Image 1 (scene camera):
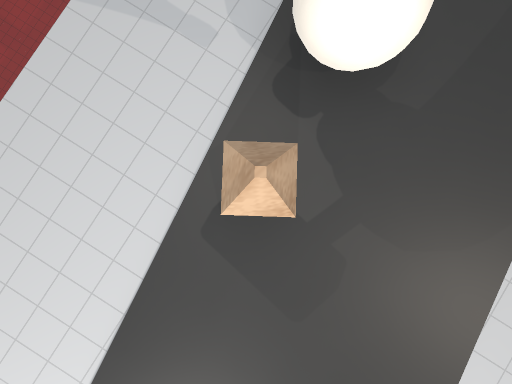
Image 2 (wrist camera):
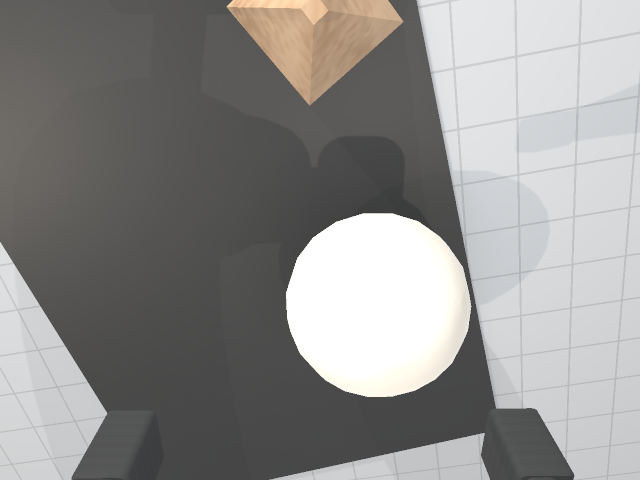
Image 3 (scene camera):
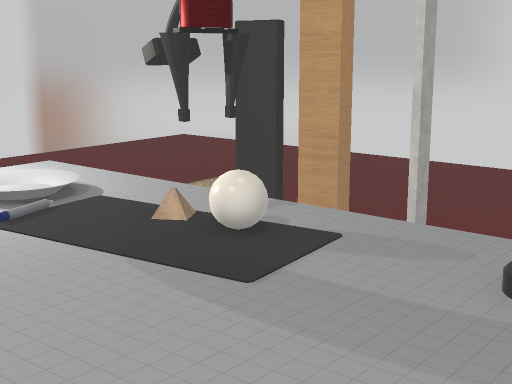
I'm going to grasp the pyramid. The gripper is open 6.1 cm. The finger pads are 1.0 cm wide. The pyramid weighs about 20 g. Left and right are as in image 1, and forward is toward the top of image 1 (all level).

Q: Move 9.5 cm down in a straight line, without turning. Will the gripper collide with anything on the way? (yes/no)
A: yes
